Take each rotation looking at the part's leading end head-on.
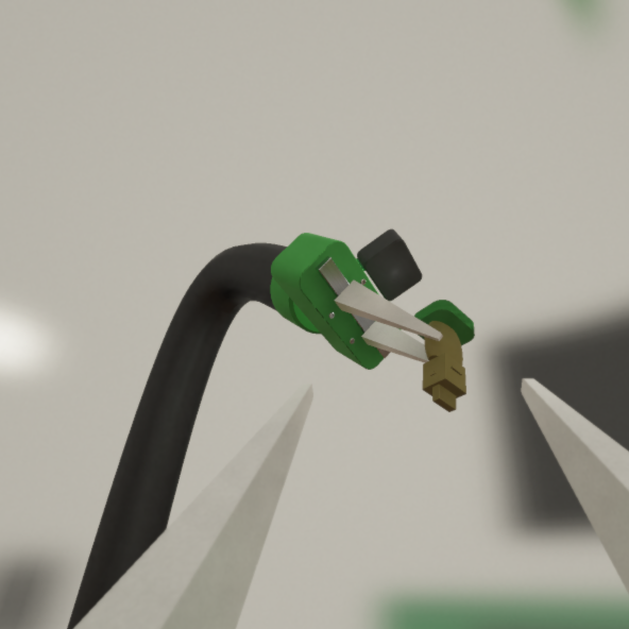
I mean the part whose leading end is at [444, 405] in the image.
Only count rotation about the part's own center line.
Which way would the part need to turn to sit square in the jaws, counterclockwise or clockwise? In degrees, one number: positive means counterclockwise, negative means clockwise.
-19
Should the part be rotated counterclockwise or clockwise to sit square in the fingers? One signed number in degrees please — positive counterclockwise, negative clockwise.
-19
